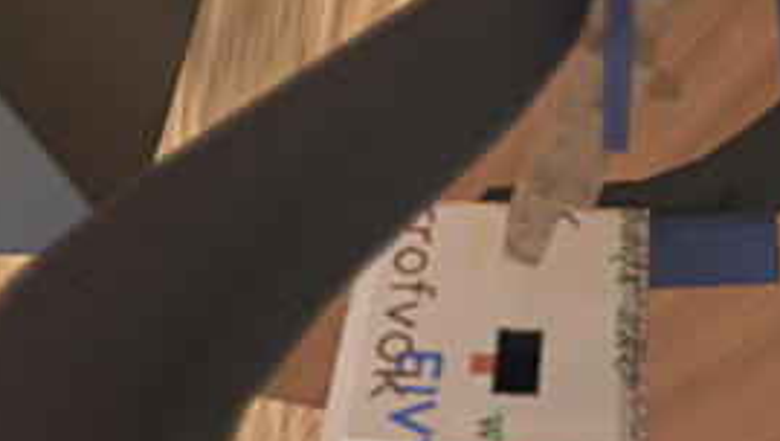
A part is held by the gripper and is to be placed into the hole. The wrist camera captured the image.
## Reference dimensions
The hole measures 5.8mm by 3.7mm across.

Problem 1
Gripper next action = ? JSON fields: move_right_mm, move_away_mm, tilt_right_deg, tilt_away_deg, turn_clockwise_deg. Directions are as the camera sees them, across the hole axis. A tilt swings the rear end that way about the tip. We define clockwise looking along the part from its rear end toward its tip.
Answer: {"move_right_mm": -0.3, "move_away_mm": -6.6, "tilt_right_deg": -16, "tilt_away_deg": -1, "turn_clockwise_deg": -2}
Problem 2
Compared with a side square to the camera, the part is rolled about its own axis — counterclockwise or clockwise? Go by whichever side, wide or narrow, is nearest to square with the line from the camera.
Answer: counterclockwise
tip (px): x=520, y=242
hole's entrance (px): x=517, y=361
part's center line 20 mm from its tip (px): x=587, y=83
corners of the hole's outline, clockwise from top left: x=499, y=329, x=542, y=331, x=536, y=394, x=492, y=392
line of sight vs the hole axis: 32.4°
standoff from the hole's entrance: 7.2 mm
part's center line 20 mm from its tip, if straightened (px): x=519, y=82
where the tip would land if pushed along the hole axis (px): x=521, y=293
